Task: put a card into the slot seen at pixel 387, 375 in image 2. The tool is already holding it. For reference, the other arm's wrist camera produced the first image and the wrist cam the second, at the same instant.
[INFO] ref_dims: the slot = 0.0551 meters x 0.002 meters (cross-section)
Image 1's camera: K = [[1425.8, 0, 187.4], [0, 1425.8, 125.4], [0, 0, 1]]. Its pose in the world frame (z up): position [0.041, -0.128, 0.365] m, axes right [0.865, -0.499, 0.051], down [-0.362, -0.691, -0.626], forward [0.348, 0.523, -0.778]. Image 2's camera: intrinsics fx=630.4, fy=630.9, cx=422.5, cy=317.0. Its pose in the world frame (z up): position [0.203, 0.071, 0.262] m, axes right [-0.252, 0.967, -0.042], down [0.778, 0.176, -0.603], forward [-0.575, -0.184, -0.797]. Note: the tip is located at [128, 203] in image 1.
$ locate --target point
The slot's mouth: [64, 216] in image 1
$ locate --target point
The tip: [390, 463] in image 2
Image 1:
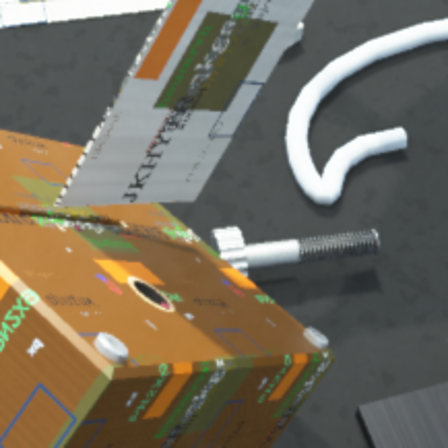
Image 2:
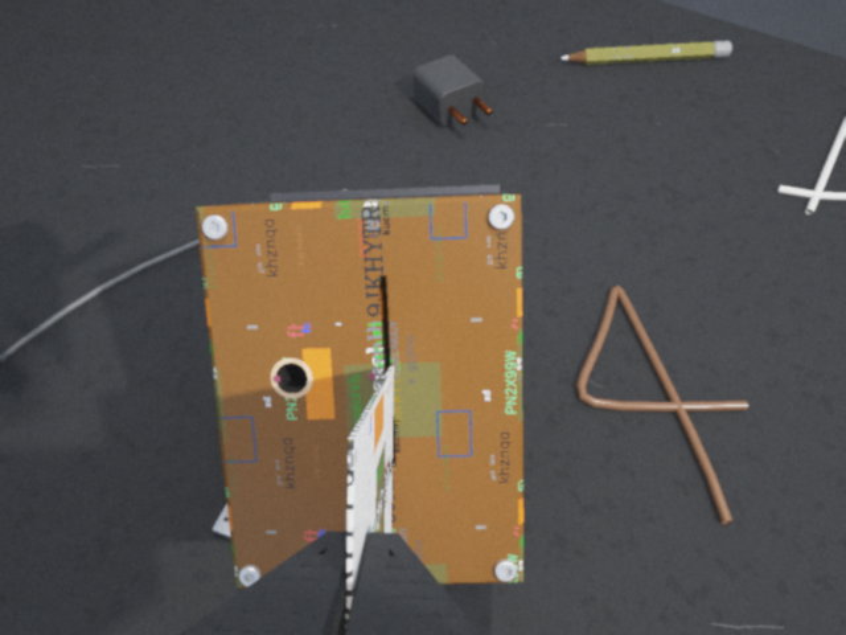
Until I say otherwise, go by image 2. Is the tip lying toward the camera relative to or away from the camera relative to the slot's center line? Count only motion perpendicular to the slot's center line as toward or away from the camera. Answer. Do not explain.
away
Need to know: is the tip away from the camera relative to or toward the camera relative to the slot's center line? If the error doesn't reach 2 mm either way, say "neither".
away
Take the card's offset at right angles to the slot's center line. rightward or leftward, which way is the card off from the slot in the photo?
rightward
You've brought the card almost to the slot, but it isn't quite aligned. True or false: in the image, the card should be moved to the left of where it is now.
True
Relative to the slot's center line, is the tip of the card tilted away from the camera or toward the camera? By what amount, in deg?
away, 9°
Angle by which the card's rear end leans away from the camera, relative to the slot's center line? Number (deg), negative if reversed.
-9
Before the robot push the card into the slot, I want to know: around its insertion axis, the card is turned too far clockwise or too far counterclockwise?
Too far clockwise
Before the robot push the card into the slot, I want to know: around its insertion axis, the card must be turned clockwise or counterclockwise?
Counterclockwise
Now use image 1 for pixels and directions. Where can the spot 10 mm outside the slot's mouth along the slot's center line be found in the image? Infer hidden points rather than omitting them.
[89, 179]
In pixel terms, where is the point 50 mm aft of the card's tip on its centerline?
[236, 18]
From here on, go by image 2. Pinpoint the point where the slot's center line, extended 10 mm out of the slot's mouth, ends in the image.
[384, 386]
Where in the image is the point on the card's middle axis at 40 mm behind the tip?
[377, 514]
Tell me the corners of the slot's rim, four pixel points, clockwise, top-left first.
[378, 278], [386, 278], [395, 466], [388, 466]
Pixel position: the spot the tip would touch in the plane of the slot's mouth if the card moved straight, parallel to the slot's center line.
[391, 455]
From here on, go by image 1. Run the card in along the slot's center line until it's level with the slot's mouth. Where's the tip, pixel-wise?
[115, 222]
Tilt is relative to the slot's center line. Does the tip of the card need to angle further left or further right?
Further left
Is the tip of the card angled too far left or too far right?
Too far right
